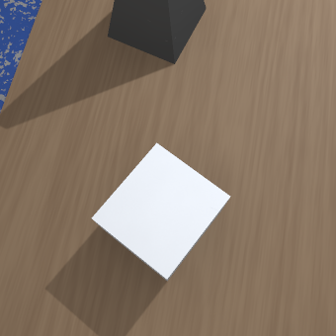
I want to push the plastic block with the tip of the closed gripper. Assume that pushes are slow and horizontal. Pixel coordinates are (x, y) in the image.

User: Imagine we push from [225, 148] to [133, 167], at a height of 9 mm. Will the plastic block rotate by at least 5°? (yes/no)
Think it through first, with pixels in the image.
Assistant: In the image, it goes mostly left.
The center of mass is at [162, 214].
The push's line passes above the center of mass.
Pushing left, above the center of mass, turns it counterclockwise.
Answer: yes
